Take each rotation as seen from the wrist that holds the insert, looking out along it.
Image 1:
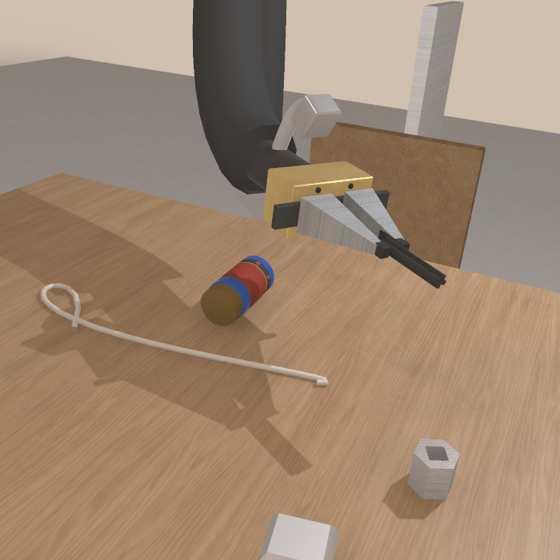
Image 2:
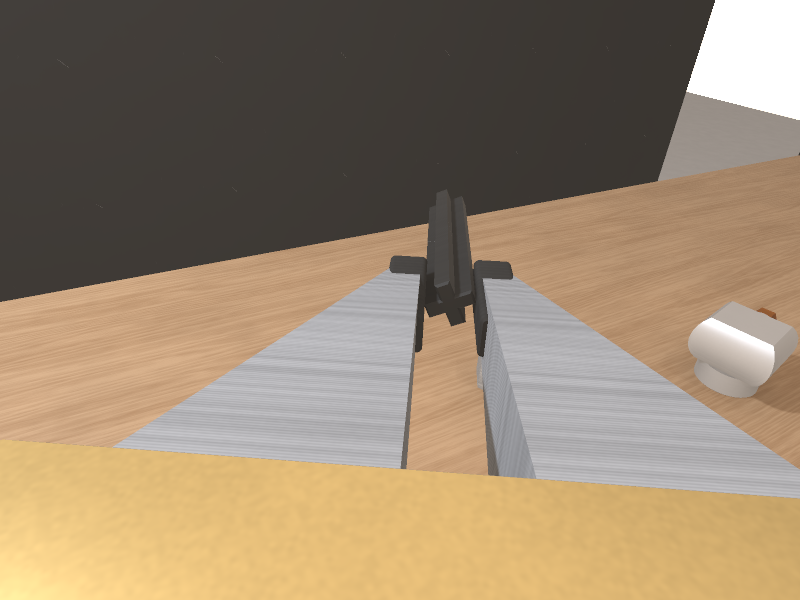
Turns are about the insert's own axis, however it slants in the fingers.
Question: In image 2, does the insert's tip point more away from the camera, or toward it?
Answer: Away

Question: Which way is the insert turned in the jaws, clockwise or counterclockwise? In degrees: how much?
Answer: 24 deg counterclockwise

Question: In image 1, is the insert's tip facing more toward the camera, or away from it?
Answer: Toward
